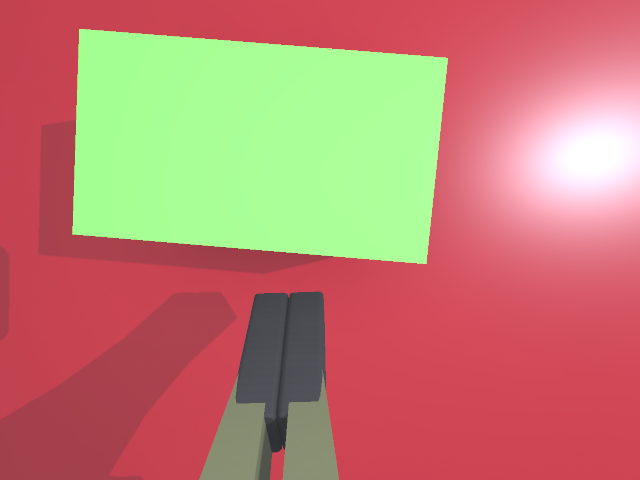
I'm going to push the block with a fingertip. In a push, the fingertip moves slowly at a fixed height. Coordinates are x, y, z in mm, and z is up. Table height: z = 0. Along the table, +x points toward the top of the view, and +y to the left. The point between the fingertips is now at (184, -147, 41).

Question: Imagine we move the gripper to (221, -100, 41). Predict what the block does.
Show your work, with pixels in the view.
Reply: The push goes from (290, 310) to (111, 170).
In the view, it goes mostly left.
The center of mass is at (272, 164). Projected to the push's height, it's at (264, 157).
The push's line passes below the center of mass.
Pushing left, below the center of mass, turns it clockwise.
Answer: It slides, and turns clockwise by about 20° (seen from above).

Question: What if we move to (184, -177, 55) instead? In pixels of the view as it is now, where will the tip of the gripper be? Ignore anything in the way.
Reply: (417, 327)

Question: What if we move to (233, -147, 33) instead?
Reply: (292, 128)
